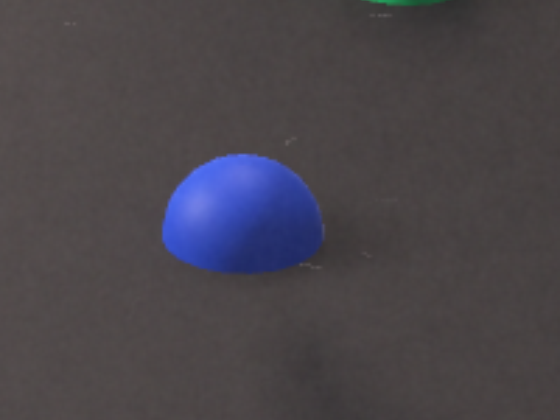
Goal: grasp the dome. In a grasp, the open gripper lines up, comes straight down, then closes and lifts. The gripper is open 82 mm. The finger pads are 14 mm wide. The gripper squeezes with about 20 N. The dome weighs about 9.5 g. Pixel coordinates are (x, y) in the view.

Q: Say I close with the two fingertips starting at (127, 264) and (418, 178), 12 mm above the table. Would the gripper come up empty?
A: Yes
